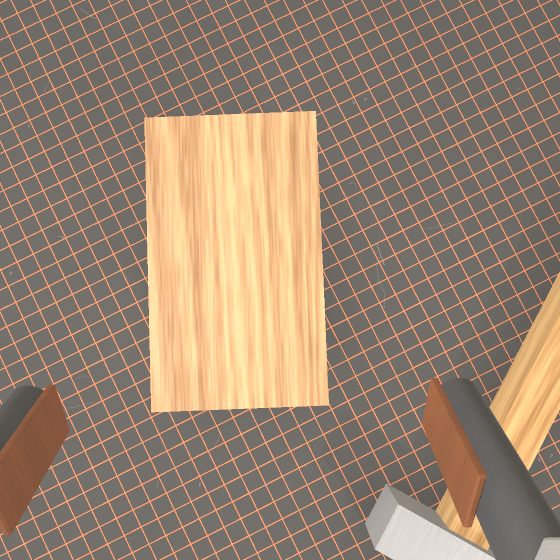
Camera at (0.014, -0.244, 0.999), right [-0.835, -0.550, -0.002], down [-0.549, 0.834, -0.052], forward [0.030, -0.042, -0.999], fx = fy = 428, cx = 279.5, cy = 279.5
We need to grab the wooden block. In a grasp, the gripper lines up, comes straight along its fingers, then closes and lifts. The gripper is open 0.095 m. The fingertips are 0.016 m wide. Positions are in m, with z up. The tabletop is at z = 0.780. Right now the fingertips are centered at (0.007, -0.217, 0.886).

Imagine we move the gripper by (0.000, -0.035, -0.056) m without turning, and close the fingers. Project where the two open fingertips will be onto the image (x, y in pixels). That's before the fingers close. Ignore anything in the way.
(185, 297) and (424, 293)

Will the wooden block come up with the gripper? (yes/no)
no
